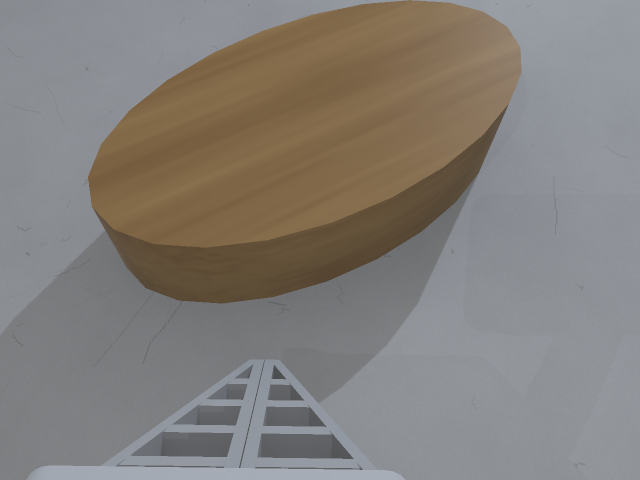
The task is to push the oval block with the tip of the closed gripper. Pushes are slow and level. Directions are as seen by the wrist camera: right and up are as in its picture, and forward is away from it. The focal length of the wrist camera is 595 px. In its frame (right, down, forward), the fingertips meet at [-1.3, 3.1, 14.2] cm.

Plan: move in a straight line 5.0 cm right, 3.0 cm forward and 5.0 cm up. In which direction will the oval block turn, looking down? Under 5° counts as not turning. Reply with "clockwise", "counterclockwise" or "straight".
counterclockwise

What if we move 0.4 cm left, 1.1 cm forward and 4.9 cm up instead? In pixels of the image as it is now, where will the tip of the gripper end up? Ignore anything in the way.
[252, 172]

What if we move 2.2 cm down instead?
[264, 464]
